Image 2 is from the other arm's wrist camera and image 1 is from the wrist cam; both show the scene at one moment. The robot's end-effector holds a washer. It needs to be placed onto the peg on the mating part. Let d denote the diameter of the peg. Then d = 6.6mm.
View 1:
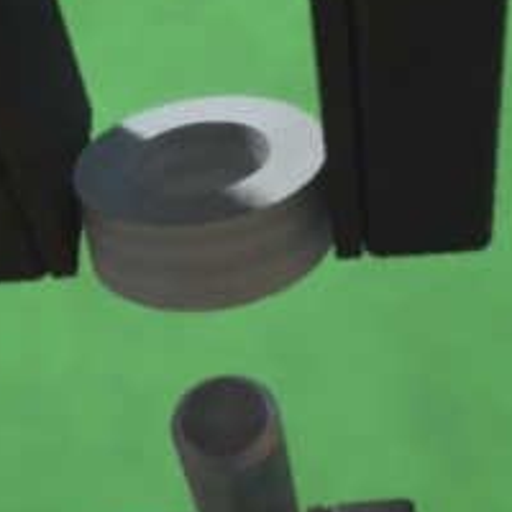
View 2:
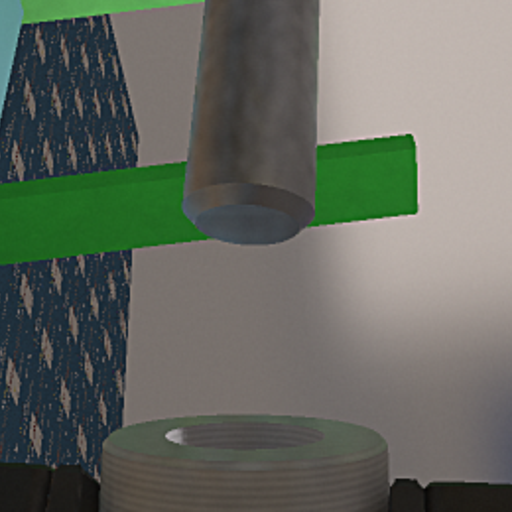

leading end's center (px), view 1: (212, 242)
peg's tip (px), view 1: (224, 417)
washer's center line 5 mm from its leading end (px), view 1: (200, 165)
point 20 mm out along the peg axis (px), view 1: (167, 206)
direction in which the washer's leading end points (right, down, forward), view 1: [0.14, 0.82, 0.55]
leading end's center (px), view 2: (245, 434)
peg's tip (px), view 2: (247, 225)
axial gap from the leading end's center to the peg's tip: 8 mm
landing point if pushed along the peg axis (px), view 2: (255, 275)
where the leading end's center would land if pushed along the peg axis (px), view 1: (230, 317)
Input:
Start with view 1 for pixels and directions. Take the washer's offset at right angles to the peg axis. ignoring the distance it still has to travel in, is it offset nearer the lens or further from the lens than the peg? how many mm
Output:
further from the lens, 7 mm
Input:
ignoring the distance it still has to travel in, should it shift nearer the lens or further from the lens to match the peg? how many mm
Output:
nearer the lens, 7 mm
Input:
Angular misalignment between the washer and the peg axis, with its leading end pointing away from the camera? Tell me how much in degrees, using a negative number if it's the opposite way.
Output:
-20
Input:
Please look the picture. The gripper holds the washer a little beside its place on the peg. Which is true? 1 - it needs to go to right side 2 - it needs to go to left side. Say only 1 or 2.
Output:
2
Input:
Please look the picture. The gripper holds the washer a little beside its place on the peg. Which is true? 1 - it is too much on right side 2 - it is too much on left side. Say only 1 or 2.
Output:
1
